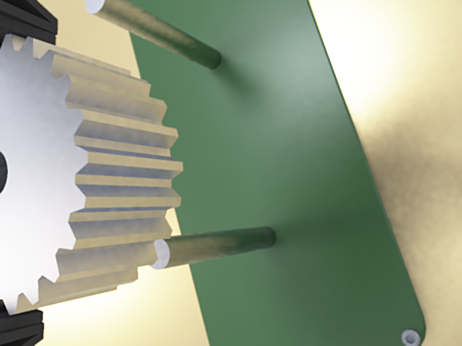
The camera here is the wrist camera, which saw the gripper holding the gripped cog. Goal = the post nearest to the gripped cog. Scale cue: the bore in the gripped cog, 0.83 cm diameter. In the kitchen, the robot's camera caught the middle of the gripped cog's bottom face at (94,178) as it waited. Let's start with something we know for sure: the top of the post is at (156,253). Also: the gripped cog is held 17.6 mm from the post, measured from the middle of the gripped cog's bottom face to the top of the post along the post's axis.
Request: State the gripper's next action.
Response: Move the gripped cog 17.7 mm down in the image and 1.6 mm towards the camera. Then slide it straight on.
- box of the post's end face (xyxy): [144, 237, 169, 270]
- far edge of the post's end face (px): (144,253)
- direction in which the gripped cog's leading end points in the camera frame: [0.53, 0.04, 0.85]
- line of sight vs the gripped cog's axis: 49.5°
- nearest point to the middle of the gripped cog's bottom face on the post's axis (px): (101,262)
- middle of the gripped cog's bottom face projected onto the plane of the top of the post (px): (149,181)
